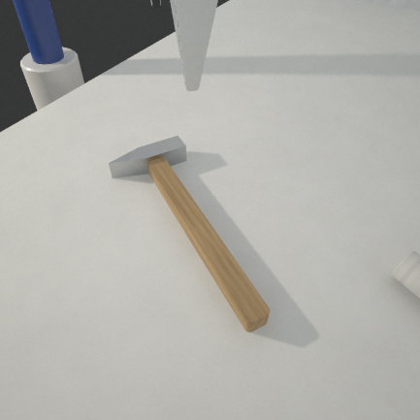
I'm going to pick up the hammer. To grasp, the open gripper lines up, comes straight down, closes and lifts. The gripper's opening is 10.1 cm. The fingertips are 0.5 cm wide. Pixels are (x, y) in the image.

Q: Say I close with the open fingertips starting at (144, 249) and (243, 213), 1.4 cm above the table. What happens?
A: It swings in the fingers, since they grip too far from its center of mass.
